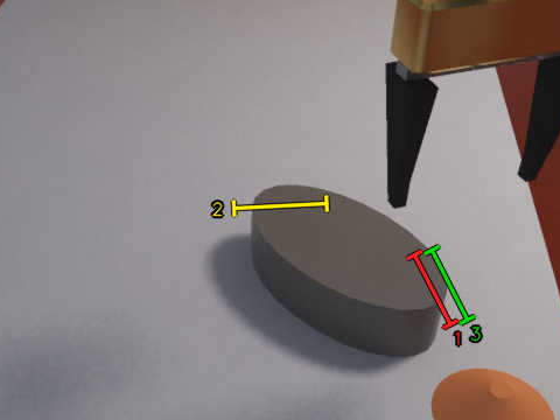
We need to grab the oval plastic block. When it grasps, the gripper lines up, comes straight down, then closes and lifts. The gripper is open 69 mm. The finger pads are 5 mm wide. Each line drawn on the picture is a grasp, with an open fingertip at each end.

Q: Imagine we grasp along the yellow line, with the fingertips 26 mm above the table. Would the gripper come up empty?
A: Yes
